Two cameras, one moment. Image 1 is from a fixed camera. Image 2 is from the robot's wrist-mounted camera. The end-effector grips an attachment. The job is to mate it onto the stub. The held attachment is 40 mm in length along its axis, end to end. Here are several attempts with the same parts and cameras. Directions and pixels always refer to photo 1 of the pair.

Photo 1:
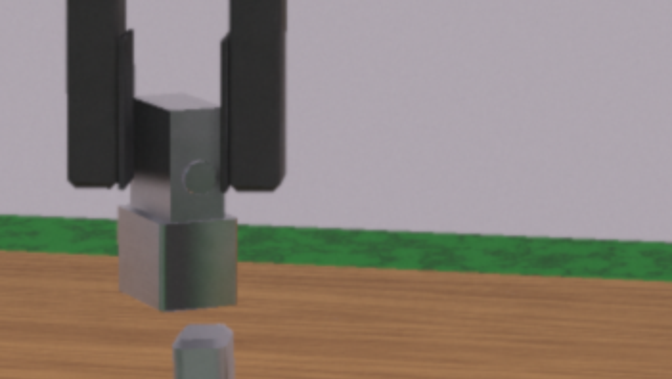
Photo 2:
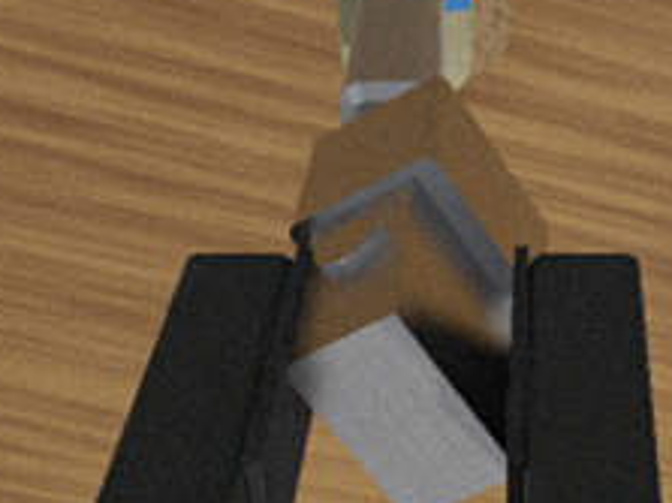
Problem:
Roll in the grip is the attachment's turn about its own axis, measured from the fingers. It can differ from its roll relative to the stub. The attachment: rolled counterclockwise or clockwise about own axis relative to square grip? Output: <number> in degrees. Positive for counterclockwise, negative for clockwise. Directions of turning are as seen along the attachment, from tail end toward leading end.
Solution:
30
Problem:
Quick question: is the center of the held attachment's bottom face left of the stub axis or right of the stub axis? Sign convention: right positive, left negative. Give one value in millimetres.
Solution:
-5
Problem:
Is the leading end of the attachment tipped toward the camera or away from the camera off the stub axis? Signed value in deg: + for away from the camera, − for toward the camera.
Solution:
0
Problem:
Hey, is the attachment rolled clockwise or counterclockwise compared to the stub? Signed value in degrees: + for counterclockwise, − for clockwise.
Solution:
30
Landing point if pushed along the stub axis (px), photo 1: (178, 331)
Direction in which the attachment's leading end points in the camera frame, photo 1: [0.00, 0.98, 0.20]

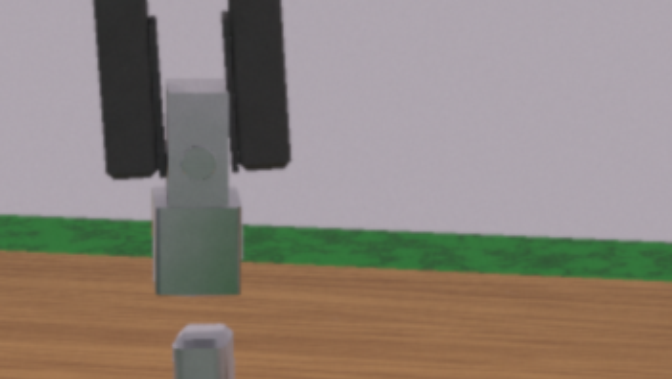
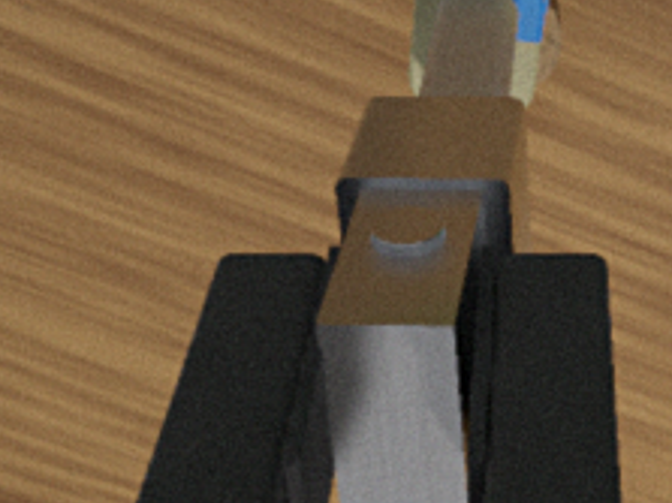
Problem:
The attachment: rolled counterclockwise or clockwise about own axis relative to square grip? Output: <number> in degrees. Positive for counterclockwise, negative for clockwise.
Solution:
2
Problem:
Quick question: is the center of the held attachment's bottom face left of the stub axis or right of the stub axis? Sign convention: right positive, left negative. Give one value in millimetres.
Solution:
-1
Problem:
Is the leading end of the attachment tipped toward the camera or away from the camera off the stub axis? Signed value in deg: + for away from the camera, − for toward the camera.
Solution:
0
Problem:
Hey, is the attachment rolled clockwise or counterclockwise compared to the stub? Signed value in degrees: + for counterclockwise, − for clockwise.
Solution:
9
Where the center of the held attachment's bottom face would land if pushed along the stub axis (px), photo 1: (198, 336)
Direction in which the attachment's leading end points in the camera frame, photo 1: [0.00, 0.98, 0.20]

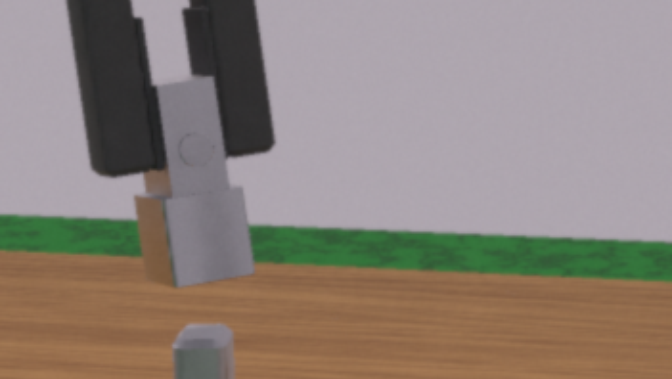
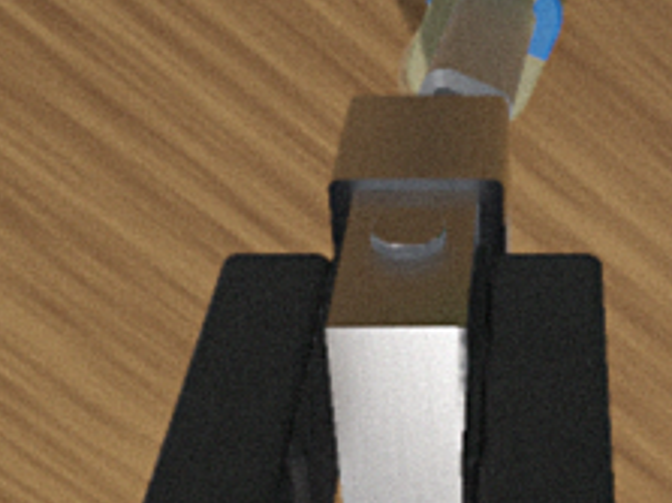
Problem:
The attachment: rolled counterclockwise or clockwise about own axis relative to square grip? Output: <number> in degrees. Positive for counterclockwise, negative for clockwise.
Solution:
0
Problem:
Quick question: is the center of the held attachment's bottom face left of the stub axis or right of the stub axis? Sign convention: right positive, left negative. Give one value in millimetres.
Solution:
0
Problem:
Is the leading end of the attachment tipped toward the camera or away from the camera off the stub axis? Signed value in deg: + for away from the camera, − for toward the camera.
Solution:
-5
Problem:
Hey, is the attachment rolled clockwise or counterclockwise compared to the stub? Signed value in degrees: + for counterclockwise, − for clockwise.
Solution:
23
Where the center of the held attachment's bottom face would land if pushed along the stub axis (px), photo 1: (202, 331)
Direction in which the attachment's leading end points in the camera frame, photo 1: [0.14, 0.98, 0.11]
